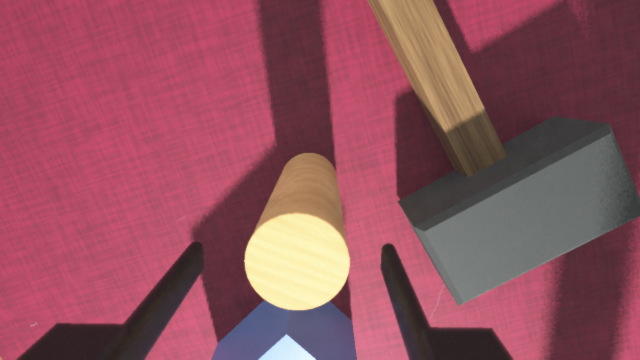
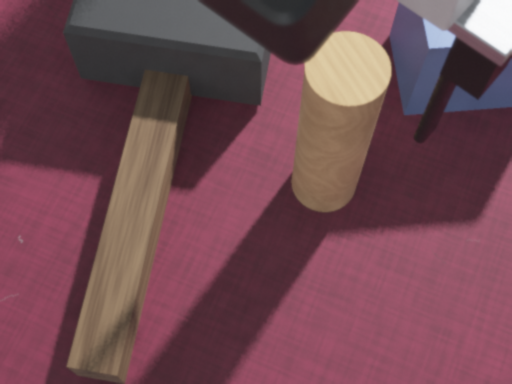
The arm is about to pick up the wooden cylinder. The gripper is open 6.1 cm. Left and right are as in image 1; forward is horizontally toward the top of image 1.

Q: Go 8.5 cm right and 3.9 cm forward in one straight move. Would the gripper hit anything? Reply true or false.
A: true
